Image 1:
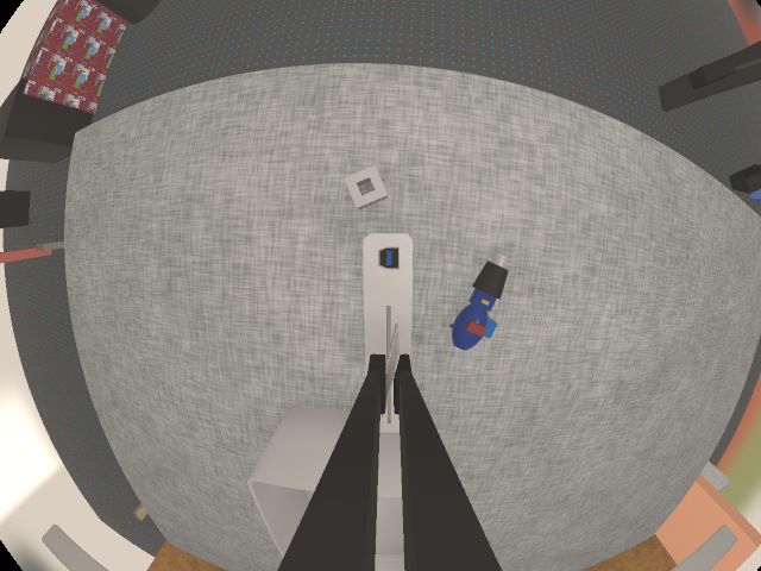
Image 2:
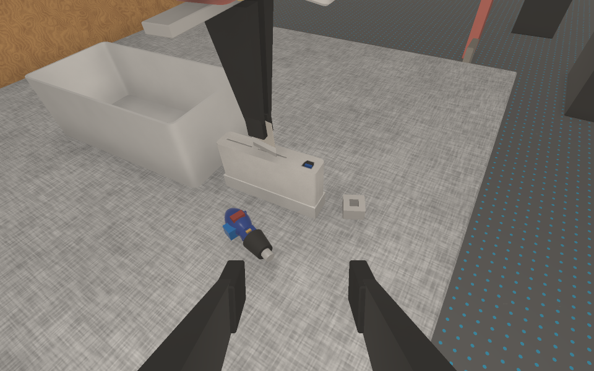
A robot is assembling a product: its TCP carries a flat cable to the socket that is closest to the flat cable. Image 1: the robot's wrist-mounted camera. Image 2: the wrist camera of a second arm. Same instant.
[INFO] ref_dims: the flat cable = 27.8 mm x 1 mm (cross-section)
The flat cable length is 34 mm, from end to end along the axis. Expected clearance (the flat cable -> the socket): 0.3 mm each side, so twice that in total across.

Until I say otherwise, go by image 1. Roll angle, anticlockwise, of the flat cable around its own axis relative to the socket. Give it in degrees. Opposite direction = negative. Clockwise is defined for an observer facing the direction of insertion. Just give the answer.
-12
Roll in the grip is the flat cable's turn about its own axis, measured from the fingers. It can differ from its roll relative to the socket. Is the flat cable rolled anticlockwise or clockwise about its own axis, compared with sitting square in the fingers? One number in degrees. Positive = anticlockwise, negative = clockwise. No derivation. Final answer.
-12
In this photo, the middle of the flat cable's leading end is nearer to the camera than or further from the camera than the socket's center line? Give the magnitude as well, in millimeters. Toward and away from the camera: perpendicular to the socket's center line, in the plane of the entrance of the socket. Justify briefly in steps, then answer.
Image 1: leading end at (390,350), socket at (388,336)
Image 2: leading end at (264,150), socket at (272,153)
Let g be the gap along the axis, d the offset away from image 1's camera, and s the offset to the right in image 1
s ≈ 0.8 mm
In image 1 it looks 6.8 mm out along the axis: 0.34 g + 0.94 d - 0.01 s = 6.8
In image 2 it looks 2.8 mm out along the axis: 0.77 g + 0.39 d - 0.5 s = 2.8
Solving: g = 0.6 mm, d = 7.0 mm
=> 7.0 mm further
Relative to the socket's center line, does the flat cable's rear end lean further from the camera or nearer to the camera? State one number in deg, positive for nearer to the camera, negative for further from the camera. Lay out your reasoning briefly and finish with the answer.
If it were straight, the flat cable would be seen about 23° from end-on
It's seen about 24° from end-on
Its rear end leans 24 - 23 = 1° further from the camera, so its leading end points nearer to the camera
=> -1
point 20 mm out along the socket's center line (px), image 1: (388,353)
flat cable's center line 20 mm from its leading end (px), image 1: (390,371)
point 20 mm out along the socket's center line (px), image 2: (269,134)
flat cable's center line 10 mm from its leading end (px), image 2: (263,141)
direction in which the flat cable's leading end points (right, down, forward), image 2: [0.07, 0.70, 0.72]
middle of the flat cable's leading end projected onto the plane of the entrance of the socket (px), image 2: (265,151)
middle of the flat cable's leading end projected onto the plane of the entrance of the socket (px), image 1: (390,350)
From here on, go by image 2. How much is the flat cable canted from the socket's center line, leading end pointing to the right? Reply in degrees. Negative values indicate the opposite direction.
1
